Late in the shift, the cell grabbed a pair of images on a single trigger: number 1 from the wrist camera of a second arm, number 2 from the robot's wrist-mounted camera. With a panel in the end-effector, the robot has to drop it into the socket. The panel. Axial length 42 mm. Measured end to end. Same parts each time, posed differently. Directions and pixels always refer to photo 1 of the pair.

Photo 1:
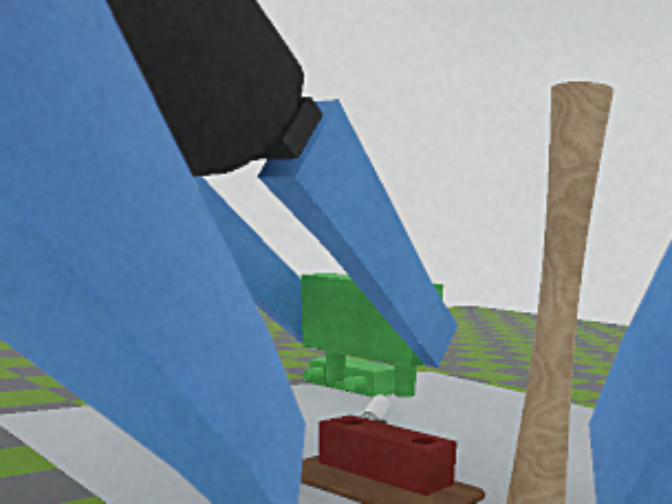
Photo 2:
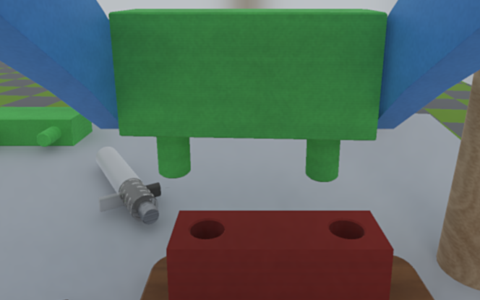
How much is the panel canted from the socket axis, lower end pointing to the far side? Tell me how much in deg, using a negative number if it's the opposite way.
2
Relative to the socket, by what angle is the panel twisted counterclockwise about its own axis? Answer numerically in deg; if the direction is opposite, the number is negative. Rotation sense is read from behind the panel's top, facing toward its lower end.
-3
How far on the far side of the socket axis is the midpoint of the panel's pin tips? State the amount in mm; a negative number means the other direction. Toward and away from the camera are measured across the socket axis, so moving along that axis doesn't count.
4
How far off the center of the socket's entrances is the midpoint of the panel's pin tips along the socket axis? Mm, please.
17 mm

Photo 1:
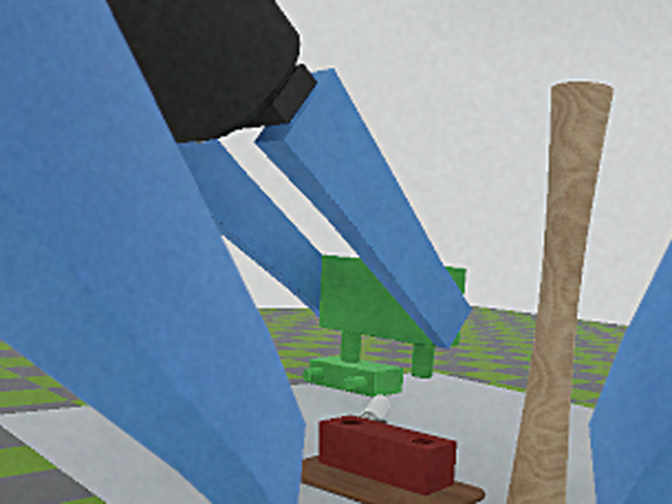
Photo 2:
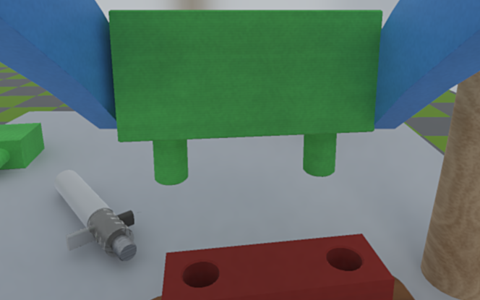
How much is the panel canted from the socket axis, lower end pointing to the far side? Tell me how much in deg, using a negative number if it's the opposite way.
-1
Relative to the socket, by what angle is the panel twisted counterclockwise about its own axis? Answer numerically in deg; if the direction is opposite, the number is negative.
-1
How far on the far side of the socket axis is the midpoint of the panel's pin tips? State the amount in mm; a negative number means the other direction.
8
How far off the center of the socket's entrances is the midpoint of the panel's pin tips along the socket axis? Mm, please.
24 mm

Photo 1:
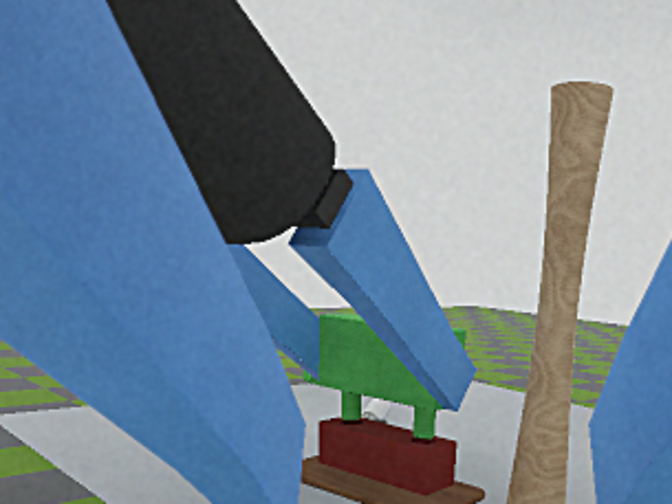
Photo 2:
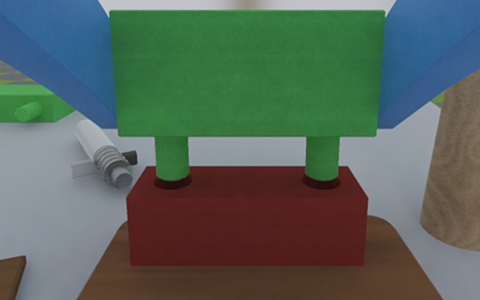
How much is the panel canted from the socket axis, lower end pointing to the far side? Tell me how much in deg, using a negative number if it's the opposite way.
0
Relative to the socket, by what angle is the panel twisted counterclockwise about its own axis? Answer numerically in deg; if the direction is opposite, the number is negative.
0
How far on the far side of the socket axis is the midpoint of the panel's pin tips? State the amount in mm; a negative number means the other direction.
0
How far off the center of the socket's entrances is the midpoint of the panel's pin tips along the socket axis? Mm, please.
2 mm

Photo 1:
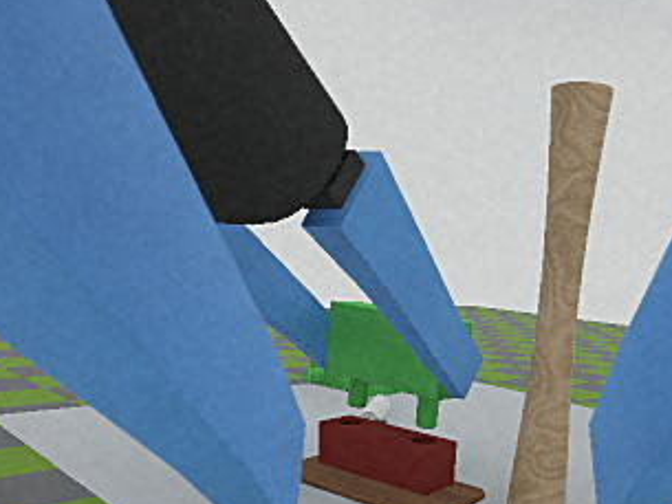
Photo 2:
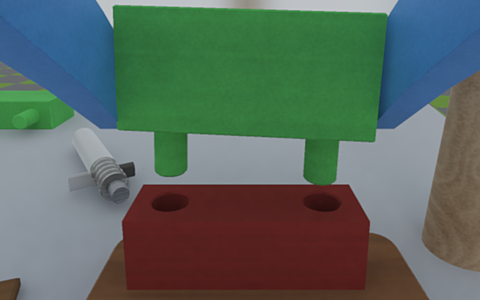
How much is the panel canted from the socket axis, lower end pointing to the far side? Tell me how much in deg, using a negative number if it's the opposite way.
0
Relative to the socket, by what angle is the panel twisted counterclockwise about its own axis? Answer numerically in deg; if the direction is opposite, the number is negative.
-3
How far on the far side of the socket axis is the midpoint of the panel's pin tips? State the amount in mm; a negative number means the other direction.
2
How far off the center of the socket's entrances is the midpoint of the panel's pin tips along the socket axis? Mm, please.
6 mm
